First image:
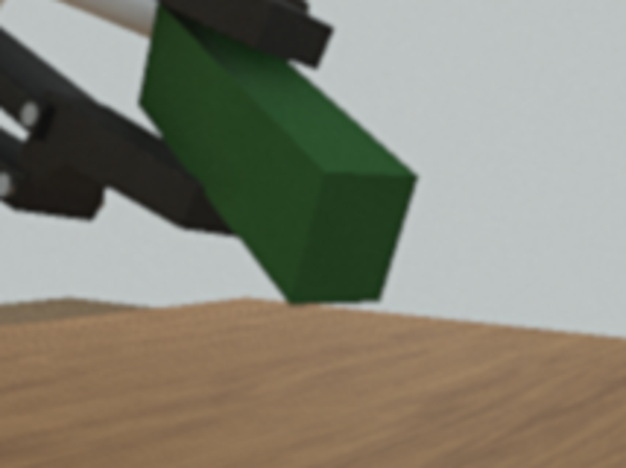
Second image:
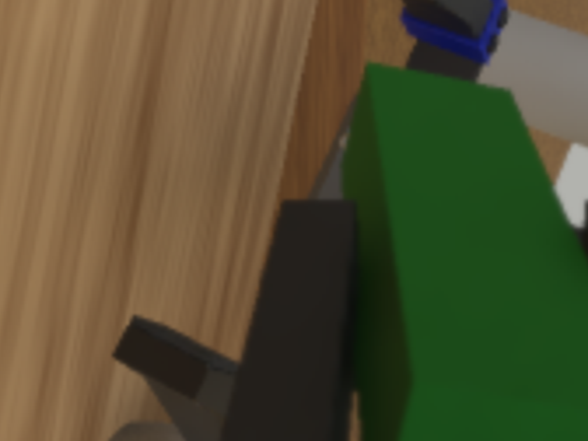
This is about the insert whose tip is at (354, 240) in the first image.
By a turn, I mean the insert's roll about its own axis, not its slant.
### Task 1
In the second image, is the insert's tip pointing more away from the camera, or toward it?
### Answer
away
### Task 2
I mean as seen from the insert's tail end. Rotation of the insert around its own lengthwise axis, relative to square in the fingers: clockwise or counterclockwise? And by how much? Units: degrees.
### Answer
clockwise, 14 degrees
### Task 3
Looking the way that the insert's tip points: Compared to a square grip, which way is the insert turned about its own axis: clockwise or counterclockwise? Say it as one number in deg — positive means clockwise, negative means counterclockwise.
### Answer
14
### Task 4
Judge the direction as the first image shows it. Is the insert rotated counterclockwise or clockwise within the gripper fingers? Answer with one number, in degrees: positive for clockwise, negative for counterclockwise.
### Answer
-14
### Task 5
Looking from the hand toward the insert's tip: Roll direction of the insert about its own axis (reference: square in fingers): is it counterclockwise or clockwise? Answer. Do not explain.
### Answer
clockwise
